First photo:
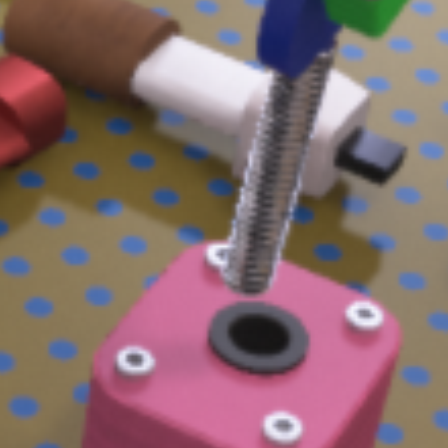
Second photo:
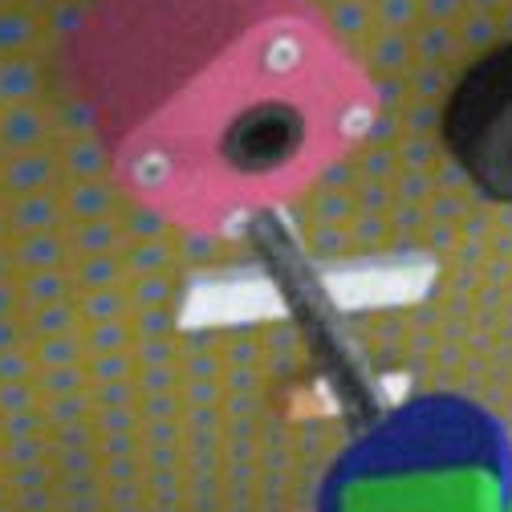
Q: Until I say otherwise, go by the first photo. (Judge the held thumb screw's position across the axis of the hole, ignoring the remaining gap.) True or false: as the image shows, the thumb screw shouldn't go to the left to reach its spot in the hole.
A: True

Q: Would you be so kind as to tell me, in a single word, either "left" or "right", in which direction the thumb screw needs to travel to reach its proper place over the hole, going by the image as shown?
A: right

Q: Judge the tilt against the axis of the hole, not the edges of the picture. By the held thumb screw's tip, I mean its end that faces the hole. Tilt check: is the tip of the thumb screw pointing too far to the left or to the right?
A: left

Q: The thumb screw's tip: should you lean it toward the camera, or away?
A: toward

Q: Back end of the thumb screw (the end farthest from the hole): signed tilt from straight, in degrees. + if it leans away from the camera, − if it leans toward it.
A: -2.6°

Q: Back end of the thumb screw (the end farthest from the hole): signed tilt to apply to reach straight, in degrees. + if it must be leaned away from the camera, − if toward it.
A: 2.6°

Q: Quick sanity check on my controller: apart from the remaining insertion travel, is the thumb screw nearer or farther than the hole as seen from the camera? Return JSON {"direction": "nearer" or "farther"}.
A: {"direction": "nearer"}

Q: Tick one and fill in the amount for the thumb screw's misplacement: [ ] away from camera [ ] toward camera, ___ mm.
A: Toward camera, 5.0 mm
